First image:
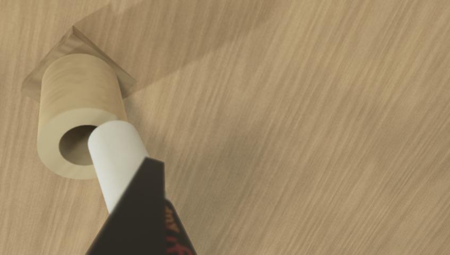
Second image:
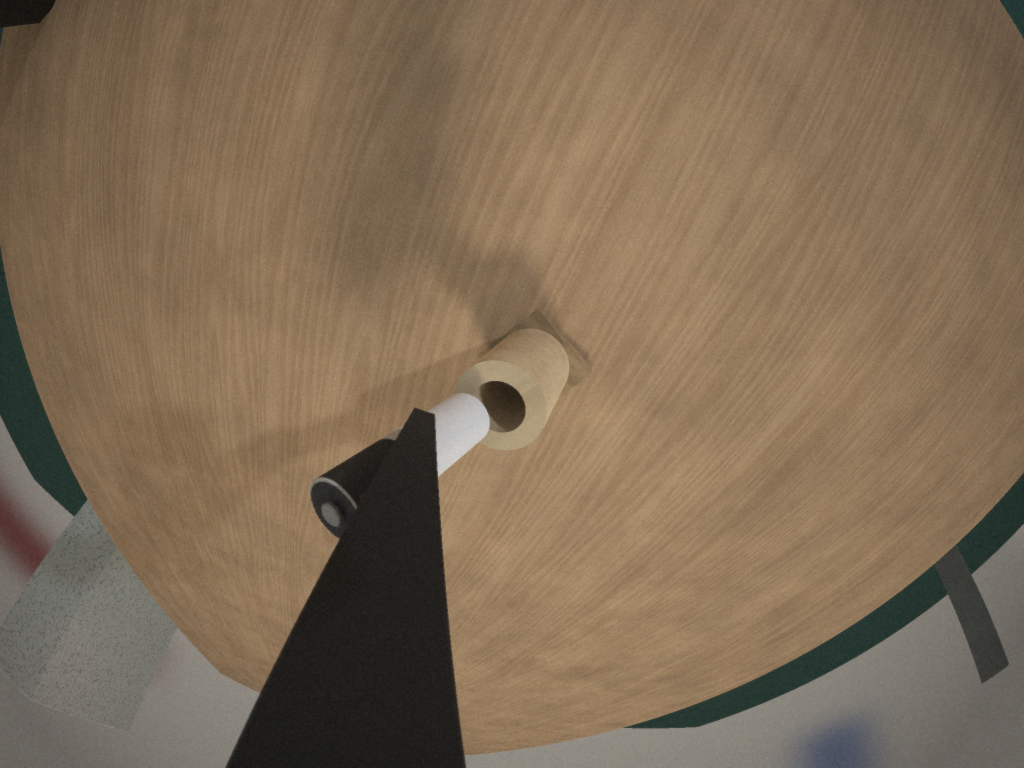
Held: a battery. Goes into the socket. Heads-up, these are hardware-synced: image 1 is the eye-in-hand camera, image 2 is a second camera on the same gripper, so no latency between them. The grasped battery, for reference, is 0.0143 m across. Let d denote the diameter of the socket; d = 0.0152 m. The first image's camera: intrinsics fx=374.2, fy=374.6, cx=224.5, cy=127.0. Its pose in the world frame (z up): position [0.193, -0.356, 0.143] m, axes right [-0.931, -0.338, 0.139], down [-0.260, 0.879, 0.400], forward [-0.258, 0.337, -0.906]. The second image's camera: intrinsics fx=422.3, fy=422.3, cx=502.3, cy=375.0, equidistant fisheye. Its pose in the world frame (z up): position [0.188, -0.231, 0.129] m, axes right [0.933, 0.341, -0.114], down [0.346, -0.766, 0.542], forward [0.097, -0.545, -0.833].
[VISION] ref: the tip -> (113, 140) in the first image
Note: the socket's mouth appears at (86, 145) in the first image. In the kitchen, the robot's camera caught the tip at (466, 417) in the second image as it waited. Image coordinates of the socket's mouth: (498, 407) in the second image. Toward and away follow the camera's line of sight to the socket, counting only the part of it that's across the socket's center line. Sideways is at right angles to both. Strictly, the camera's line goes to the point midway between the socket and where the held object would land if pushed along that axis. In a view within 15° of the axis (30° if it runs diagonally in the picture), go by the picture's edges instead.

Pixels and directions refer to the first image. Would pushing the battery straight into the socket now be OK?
Not yet. Tilt the battery's back end 7° left, pivoting on its tip. Shift the battery 0.008 m left and 0.003 m away from the camera. Then slide it straight in.
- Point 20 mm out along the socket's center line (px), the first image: (90, 192)
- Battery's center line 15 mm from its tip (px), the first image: (126, 173)
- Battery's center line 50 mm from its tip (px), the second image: (334, 512)
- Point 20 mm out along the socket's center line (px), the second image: (470, 441)
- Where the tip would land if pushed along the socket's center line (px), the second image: (471, 412)
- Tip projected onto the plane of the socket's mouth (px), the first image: (112, 133)
